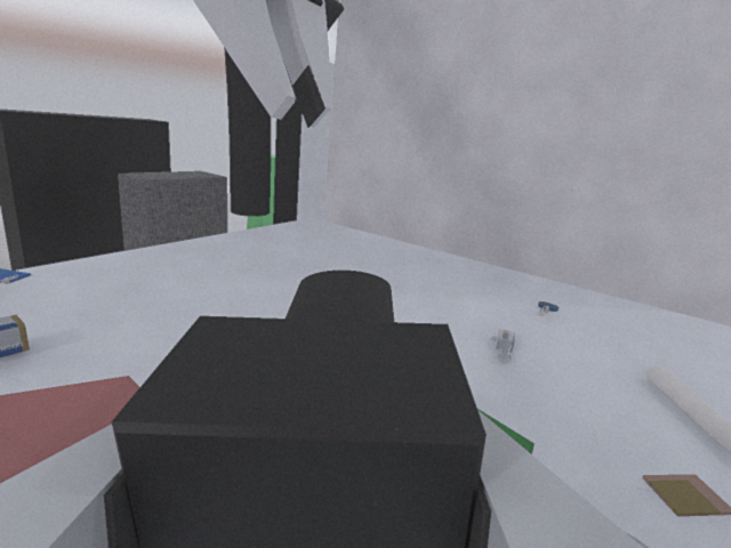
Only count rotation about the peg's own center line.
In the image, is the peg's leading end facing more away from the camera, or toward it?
away
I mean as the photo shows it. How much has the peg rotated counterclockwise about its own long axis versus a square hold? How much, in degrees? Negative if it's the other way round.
0.4
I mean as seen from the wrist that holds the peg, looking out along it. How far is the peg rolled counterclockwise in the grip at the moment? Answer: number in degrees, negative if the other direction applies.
0.4
